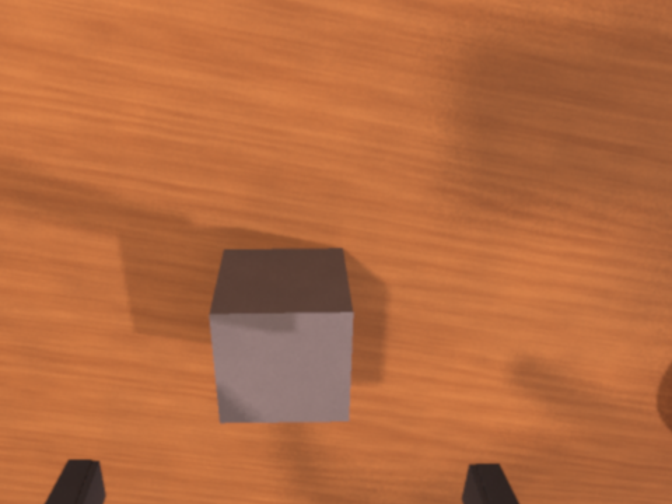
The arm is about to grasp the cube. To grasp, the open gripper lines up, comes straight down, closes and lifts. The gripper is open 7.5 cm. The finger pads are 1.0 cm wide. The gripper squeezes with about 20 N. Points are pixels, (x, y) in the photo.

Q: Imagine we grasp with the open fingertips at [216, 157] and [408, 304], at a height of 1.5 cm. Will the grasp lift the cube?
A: No.
